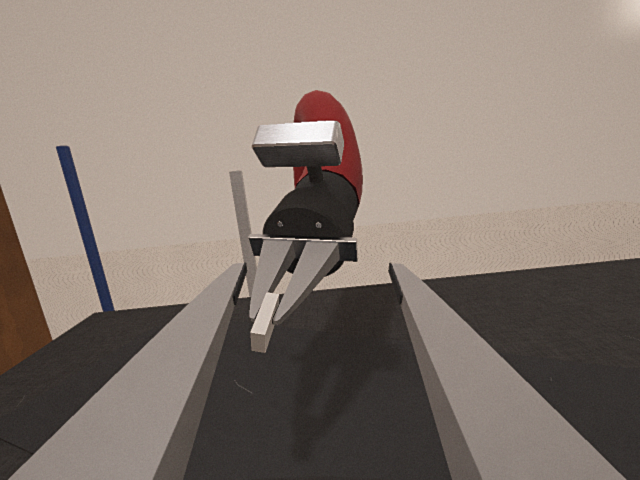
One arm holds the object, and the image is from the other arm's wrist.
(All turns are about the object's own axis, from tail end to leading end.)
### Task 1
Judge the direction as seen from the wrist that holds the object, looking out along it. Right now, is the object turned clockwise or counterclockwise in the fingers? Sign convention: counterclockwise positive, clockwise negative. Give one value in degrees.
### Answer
11
